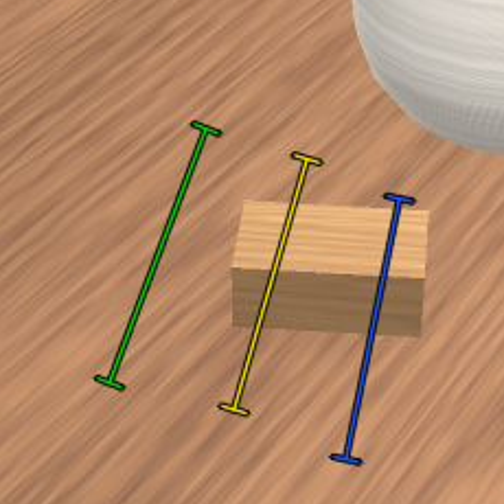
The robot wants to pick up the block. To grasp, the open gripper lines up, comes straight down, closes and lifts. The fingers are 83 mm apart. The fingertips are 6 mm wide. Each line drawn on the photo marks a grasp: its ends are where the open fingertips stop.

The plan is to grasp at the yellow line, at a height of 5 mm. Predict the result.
It's held firmly, and lifts cleanly.
